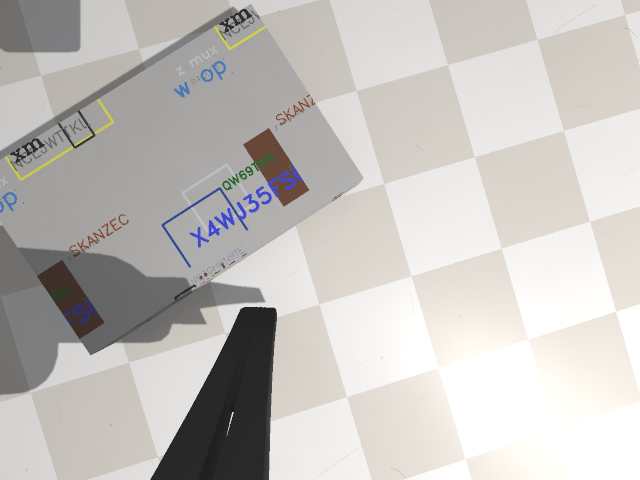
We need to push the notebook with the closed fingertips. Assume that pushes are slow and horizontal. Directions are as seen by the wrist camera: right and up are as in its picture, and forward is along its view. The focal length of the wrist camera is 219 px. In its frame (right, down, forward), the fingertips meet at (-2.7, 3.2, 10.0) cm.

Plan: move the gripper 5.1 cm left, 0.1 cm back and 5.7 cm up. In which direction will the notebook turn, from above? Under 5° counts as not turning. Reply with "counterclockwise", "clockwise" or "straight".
clockwise

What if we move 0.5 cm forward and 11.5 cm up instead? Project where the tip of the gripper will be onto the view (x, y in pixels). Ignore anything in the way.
(262, 66)

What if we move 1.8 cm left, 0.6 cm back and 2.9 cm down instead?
(213, 382)

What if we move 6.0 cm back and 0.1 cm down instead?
(169, 419)
